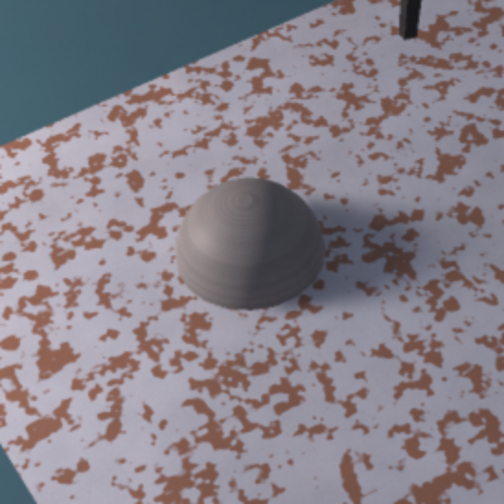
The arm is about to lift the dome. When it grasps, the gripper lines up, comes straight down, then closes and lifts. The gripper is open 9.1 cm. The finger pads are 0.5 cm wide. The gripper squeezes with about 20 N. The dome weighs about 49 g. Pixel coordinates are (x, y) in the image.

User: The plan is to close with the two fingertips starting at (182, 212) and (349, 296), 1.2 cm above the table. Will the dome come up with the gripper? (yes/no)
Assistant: yes
